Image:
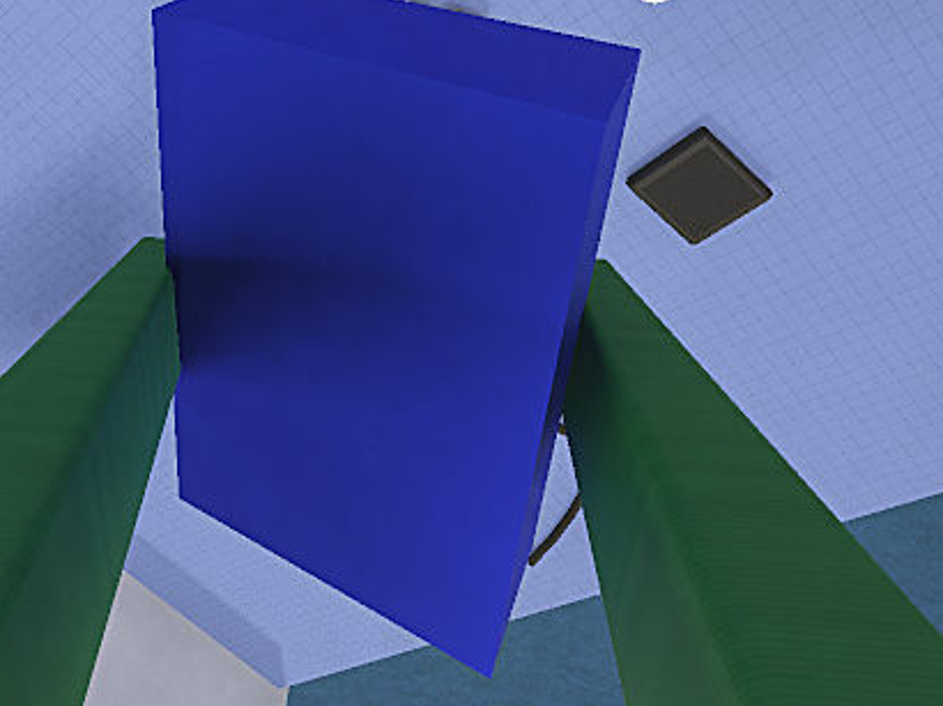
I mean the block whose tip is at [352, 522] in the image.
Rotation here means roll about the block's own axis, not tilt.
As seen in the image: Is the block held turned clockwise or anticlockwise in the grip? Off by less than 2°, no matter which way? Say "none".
Clockwise
